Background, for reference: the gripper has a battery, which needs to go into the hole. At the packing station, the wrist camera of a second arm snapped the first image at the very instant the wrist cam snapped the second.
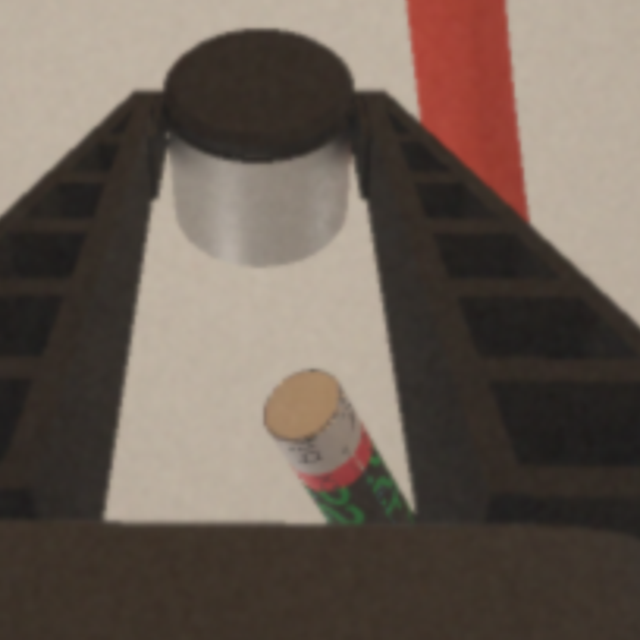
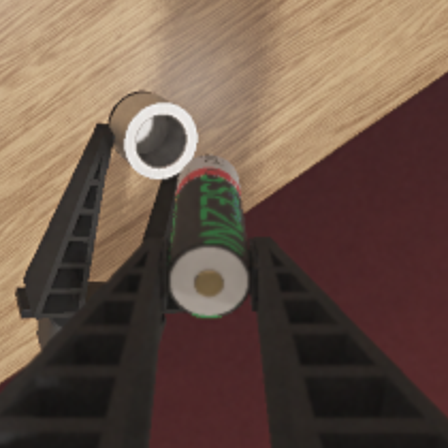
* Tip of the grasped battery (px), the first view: (301, 403)
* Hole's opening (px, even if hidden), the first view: (261, 202)
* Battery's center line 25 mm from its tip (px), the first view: (338, 463)
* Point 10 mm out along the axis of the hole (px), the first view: (261, 238)
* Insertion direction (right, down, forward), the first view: [-0.04, -0.77, -0.63]
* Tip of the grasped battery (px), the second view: (208, 184)
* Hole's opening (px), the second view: (161, 141)
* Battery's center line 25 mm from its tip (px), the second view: (208, 212)
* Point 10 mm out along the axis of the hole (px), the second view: (169, 147)
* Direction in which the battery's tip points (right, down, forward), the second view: [0.03, -0.45, 0.89]
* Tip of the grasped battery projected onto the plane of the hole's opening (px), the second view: (143, 134)
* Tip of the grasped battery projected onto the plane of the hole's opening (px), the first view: (305, 192)
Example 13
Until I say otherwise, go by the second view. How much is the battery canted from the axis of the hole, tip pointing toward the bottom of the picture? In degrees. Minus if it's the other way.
-1
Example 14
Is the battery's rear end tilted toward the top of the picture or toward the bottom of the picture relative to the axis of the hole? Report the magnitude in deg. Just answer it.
1° down
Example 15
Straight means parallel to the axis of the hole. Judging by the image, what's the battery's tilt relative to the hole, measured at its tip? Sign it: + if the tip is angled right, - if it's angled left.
23°
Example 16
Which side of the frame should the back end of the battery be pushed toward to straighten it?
Right
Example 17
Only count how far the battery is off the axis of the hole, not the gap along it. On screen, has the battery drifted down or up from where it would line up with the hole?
Up
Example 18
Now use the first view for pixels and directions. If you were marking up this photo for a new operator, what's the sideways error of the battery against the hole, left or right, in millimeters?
Right, 8.6 mm
